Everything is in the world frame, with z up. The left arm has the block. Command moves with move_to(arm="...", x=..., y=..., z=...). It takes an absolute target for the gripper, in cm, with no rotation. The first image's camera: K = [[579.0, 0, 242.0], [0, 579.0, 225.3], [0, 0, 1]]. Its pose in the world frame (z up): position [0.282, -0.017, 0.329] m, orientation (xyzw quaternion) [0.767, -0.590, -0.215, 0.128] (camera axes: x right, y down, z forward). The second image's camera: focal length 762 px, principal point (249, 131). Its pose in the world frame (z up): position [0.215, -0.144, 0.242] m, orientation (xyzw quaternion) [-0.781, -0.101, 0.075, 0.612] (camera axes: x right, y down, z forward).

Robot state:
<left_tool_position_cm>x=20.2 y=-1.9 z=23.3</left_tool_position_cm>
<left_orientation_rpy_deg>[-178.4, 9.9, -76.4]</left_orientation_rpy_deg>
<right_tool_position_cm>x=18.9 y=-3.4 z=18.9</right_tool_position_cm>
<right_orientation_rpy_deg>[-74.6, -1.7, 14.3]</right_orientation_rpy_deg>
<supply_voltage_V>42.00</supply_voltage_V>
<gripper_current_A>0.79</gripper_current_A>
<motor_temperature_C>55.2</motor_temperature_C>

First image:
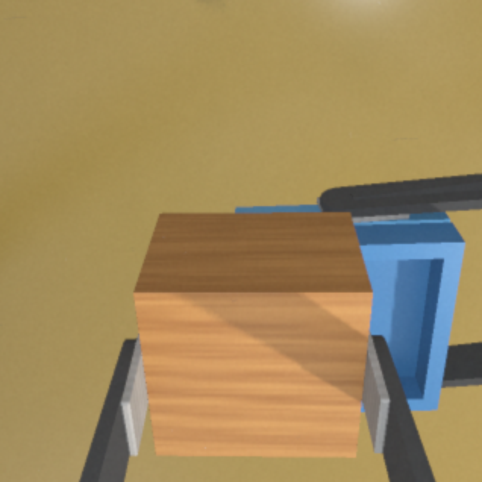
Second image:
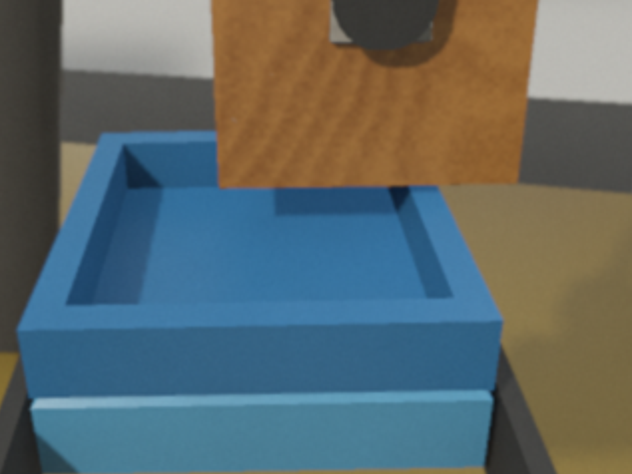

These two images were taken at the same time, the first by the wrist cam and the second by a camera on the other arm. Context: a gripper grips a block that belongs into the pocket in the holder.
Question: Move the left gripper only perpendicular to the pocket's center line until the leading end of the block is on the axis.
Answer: move_to(arm="left", x=19.2, y=-4.5, z=22.9)
